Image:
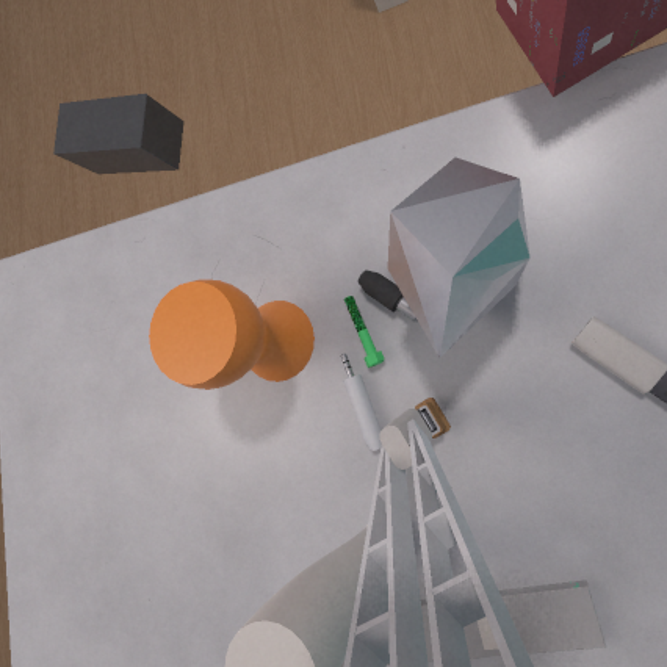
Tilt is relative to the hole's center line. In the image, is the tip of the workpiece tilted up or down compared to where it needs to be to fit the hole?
up
